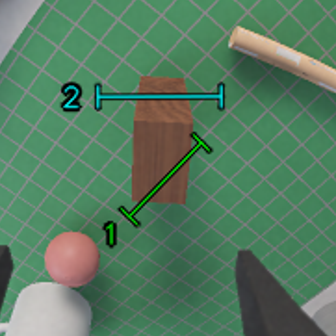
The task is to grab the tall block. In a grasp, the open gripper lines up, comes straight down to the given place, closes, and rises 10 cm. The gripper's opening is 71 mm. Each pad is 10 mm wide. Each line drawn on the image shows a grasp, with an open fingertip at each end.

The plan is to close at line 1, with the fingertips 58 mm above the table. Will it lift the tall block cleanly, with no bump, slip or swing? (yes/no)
no
